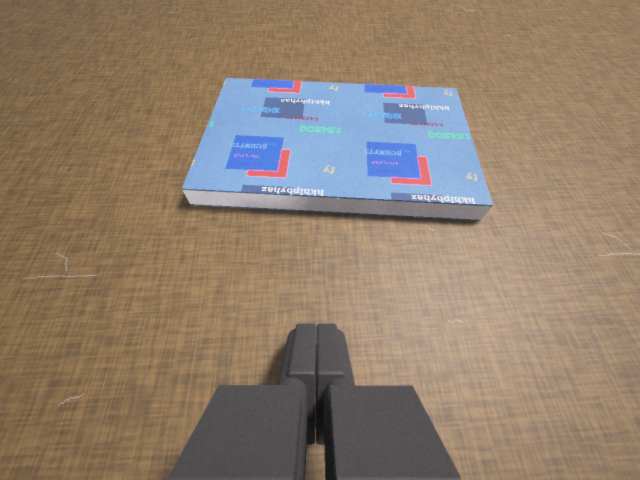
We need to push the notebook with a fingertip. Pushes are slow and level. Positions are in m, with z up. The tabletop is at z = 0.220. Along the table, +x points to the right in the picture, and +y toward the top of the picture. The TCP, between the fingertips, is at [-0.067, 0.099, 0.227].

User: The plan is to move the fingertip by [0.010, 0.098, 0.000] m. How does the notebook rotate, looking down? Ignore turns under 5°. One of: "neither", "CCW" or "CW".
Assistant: neither
